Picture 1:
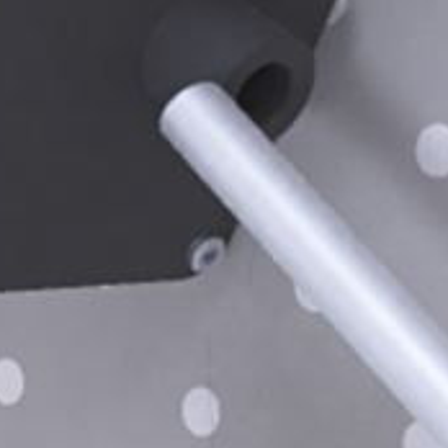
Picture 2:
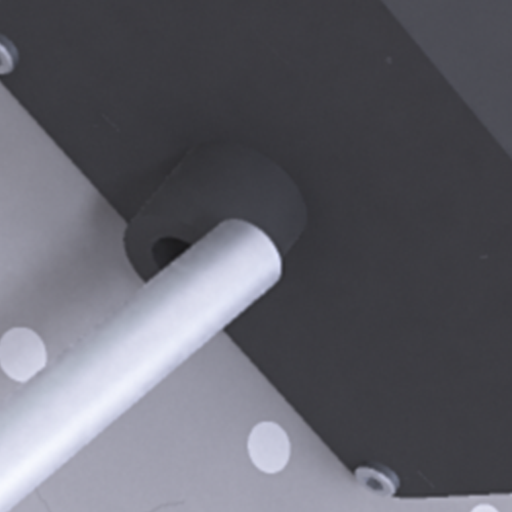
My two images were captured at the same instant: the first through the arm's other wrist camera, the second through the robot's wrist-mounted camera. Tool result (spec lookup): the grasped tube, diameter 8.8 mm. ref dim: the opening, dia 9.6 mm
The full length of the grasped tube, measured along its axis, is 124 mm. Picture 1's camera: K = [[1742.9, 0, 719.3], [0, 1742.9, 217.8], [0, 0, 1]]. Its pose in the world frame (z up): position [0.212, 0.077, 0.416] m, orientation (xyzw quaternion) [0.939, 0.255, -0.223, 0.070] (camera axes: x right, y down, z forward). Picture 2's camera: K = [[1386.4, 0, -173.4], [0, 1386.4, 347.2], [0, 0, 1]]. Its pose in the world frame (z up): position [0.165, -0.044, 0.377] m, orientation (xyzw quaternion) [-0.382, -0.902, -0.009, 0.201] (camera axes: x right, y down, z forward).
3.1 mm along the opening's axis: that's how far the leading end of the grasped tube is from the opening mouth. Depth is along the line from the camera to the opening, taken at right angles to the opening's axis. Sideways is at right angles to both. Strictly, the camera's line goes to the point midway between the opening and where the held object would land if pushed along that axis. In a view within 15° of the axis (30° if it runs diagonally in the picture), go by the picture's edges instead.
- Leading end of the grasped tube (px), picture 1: (192, 110)
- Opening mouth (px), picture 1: (265, 96)
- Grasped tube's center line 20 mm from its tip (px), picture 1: (289, 218)
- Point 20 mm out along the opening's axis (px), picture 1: (371, 172)
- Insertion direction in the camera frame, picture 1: [-0.77, -0.51, 0.38]
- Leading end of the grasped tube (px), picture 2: (247, 253)
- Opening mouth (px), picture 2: (183, 268)
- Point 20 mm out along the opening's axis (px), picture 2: (92, 383)
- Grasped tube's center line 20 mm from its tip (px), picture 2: (128, 352)
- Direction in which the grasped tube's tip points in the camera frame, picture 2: [0.74, -0.55, 0.38]
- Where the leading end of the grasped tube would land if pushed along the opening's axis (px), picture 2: (261, 234)
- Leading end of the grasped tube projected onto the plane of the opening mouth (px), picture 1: (175, 98)

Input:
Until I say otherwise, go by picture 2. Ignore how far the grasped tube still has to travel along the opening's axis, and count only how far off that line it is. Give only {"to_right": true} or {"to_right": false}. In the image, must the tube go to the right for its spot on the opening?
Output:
{"to_right": false}

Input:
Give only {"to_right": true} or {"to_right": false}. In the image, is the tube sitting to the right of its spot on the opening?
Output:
{"to_right": true}

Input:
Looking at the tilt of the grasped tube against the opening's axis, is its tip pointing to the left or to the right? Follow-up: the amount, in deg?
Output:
10 degrees right

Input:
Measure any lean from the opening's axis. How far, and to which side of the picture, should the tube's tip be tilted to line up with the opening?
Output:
10° to the left

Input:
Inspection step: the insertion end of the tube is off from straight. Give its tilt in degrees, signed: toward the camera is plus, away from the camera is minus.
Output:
-4°

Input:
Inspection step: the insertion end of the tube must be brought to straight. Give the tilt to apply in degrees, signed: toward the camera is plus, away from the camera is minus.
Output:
4°

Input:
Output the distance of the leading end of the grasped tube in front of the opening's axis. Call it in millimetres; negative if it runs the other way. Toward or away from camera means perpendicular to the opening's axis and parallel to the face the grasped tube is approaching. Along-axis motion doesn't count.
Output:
15
